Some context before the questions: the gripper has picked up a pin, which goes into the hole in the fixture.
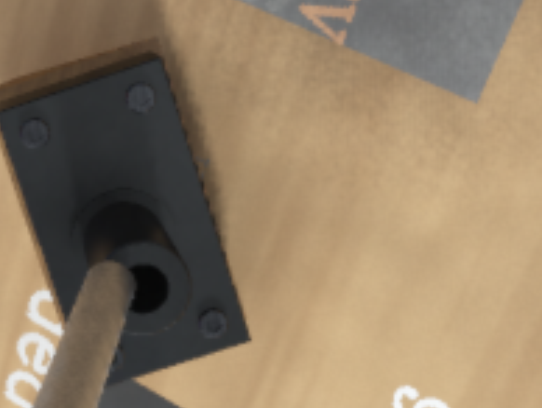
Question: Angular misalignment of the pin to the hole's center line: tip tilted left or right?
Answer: right

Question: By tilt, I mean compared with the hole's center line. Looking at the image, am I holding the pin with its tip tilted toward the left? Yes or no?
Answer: No

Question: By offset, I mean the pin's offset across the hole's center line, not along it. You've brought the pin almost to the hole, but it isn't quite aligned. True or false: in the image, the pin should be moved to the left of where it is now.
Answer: False

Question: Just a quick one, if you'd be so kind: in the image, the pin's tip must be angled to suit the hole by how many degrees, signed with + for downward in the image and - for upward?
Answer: +11°

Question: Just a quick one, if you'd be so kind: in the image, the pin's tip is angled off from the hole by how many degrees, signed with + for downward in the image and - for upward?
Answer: -11°

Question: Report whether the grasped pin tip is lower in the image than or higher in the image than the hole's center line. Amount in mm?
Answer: higher, 1.1 mm

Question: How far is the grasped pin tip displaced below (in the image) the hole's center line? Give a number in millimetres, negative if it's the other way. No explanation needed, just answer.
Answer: -1.1
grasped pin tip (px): (110, 284)
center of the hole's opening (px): (143, 288)
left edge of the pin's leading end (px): (85, 282)
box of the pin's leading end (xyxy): [85, 261, 135, 307]
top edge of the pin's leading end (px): (109, 261)
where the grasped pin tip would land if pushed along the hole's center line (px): (109, 281)
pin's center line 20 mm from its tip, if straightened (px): (120, 318)
